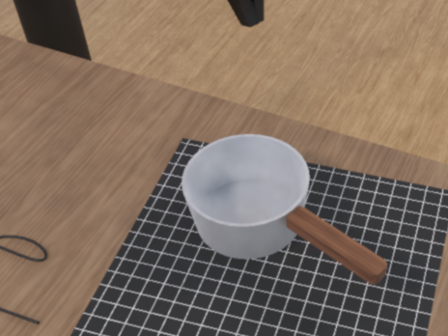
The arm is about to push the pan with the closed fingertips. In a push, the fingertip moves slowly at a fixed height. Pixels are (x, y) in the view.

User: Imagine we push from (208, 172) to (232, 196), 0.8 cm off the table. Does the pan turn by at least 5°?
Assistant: No.
